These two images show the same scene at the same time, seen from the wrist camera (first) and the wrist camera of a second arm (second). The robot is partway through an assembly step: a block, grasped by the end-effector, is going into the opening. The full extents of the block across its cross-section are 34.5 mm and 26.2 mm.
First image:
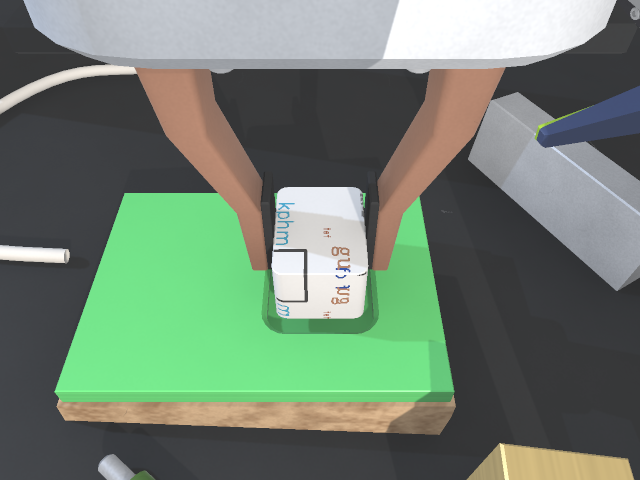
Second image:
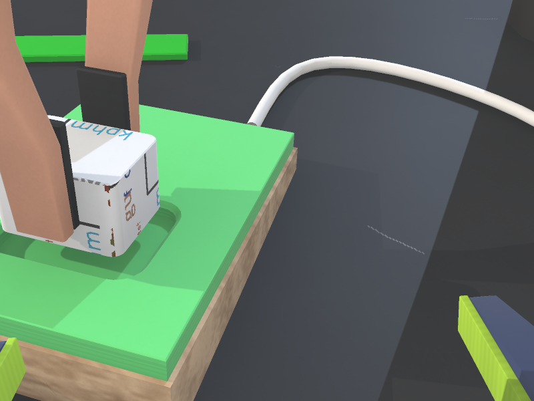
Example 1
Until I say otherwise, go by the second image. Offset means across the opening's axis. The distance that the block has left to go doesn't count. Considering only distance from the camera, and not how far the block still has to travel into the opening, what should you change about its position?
Move it closer to the camera
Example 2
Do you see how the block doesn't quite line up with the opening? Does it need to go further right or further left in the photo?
It needs to go further right.
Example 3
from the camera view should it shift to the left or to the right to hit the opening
to the right
